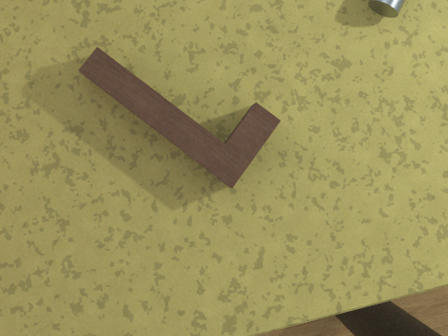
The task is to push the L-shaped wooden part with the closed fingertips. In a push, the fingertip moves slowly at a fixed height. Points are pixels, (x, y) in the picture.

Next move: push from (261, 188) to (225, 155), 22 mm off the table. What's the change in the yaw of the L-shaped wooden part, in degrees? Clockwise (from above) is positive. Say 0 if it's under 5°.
0
